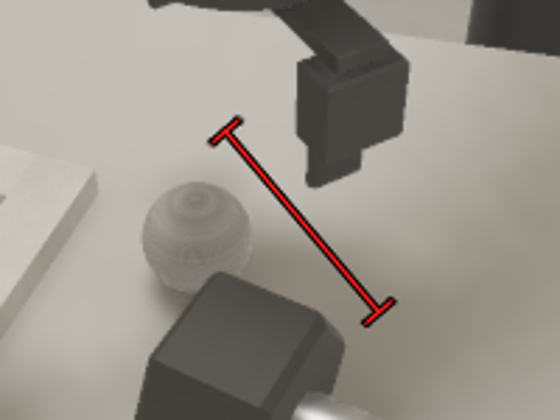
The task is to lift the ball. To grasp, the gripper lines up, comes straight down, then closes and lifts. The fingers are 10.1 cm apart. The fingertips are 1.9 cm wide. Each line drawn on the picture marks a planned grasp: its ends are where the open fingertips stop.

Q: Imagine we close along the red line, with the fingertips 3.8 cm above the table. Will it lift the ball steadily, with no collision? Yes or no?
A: No
